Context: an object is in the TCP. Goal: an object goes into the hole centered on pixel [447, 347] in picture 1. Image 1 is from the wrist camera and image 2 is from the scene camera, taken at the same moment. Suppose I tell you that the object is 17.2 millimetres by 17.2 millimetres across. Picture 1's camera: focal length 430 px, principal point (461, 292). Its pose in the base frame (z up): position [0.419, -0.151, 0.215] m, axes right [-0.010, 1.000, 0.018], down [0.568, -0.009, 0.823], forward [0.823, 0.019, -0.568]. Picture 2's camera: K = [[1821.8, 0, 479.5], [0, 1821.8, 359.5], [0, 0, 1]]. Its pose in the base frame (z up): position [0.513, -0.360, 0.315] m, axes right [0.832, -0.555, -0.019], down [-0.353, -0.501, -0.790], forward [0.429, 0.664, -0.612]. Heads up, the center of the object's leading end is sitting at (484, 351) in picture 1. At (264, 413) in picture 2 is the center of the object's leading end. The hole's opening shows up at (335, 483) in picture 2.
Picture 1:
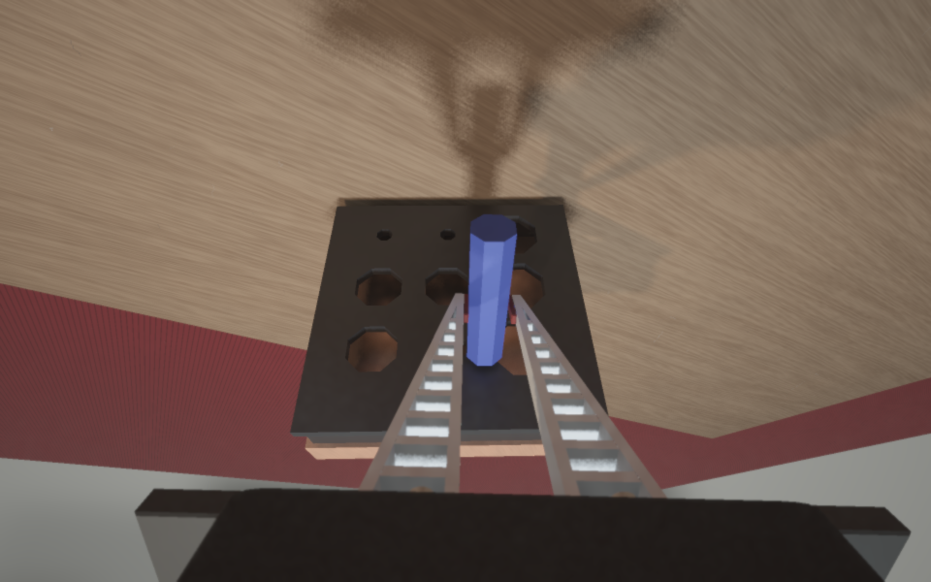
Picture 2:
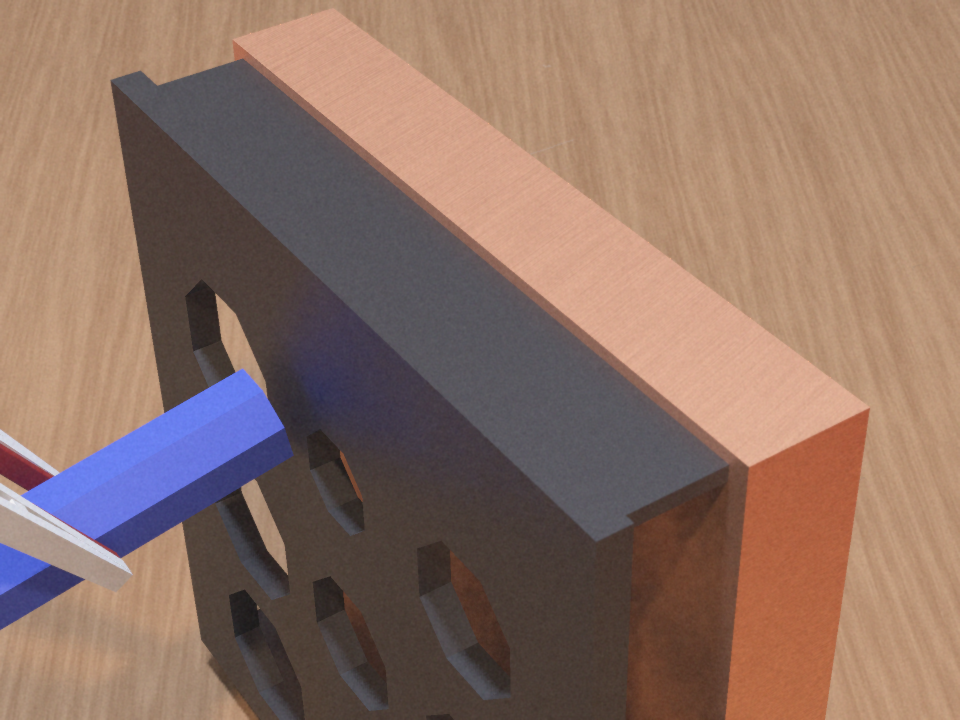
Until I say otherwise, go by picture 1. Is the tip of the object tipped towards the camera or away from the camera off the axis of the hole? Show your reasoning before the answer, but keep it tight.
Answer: If it were straight, the object would be seen about 27° from end-on
It's seen about 37° from end-on
Its tail end leans 37 - 27 = 10° away from the camera, so its tip points towards the camera
=> towards

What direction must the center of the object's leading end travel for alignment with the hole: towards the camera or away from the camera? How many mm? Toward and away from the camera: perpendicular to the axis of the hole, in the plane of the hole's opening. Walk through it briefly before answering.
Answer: Picture 1: tip at (484, 351), hole at (447, 347)
Picture 2: tip at (264, 413), hole at (335, 483)
Let g be the gap along the axis, d the offset away from picture 1's camera, and s the offset to the right in picture 1
s ≈ 18.6 mm
In picture 1 it looks -2.8 mm out along the axis: 0.46 g + 0.88 d - 0.08 s = -2.8
In picture 2 it looks 6.4 mm out along the axis: 0.94 g + 0.25 d + 0.23 s = 6.4
Solving: g = 3.1 mm, d = -3.1 mm
=> away, 3.1 mm

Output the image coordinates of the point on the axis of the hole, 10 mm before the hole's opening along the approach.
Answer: (447, 338)

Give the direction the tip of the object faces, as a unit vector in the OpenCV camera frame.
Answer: [-0.01, 0.71, 0.71]

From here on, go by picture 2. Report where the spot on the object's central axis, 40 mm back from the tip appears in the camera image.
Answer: (58, 533)

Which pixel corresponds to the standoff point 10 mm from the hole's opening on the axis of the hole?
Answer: (283, 506)

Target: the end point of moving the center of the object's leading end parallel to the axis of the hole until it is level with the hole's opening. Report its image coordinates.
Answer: (280, 407)

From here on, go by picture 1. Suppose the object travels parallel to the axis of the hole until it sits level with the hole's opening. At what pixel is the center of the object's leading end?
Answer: (483, 354)

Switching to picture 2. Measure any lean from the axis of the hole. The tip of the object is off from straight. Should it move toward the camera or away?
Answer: away

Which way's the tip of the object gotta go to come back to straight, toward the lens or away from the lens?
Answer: Away
